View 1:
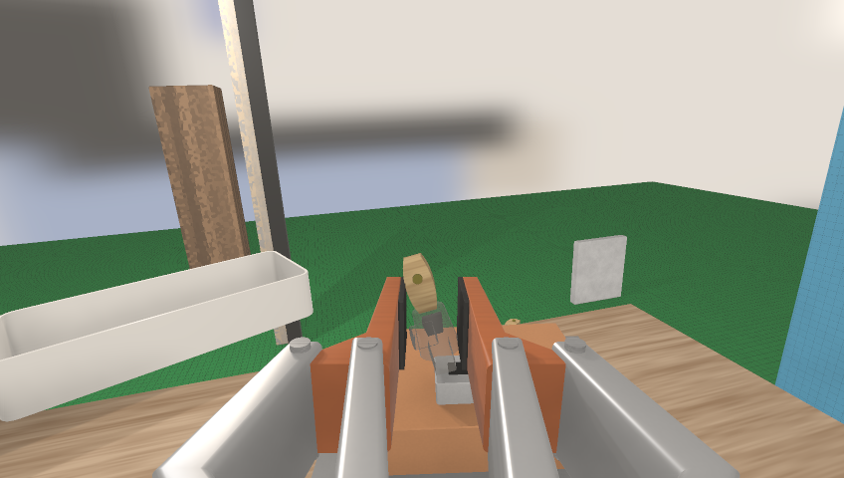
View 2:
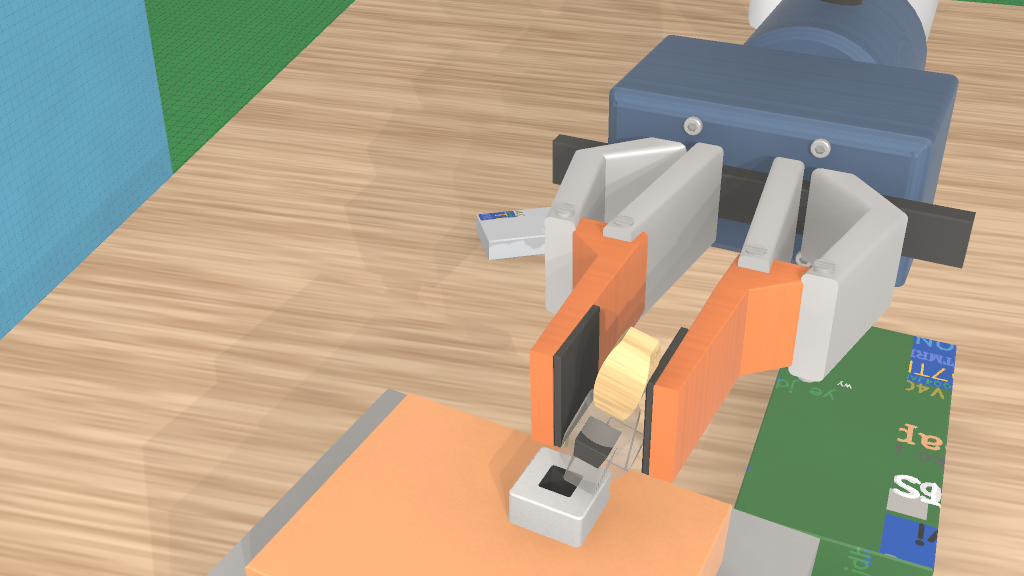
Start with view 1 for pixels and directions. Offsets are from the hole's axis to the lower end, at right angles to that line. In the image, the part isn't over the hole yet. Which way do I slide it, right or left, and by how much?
Right, 4.5 mm
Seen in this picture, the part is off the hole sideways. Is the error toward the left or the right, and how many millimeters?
Toward the left, 4.5 mm
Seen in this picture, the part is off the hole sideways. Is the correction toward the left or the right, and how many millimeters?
Toward the right, 4.5 mm
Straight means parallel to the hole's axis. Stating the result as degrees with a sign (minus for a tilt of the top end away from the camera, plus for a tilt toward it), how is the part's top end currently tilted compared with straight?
-3°
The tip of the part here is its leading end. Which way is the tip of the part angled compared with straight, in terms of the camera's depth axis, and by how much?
Toward the camera, 3°
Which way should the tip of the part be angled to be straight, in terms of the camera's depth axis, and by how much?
Away from the camera, 3°
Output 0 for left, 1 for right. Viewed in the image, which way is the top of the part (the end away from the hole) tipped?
0
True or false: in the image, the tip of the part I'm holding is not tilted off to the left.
True
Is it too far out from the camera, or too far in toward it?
Too far in toward the camera, 2.2 mm.
